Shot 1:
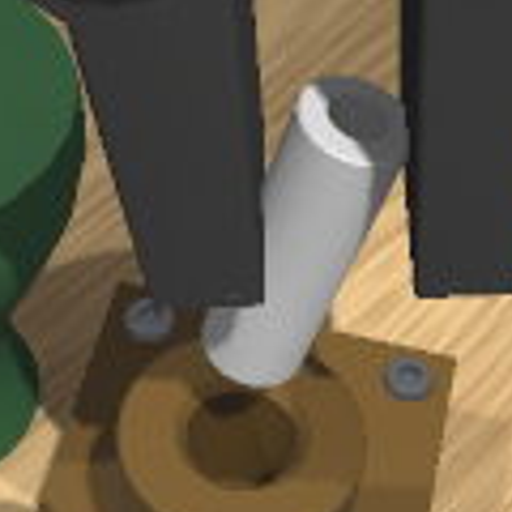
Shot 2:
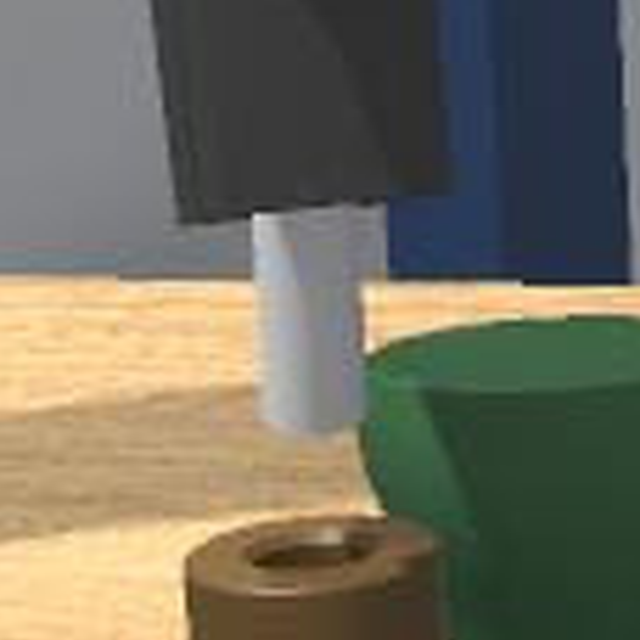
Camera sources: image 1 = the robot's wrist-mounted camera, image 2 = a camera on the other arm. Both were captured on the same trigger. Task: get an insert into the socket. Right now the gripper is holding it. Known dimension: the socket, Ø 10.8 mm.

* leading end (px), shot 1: (252, 342)
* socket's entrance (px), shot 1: (242, 432)
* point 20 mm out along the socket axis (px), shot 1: (258, 302)
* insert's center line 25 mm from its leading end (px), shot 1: (341, 152)
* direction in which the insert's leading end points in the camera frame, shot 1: [-0.35, 0.63, 0.69]
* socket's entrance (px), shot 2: (310, 549)
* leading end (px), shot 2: (315, 414)
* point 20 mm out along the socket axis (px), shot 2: (292, 331)
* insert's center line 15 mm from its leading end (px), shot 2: (308, 254)
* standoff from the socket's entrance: 1.2 cm
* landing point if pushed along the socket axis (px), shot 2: (326, 547)
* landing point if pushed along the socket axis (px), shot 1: (243, 419)

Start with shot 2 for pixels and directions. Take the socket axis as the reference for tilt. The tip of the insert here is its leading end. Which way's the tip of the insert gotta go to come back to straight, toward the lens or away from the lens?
Toward

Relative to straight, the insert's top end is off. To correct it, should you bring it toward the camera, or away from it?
away

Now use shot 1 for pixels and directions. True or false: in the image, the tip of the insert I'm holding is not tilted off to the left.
False
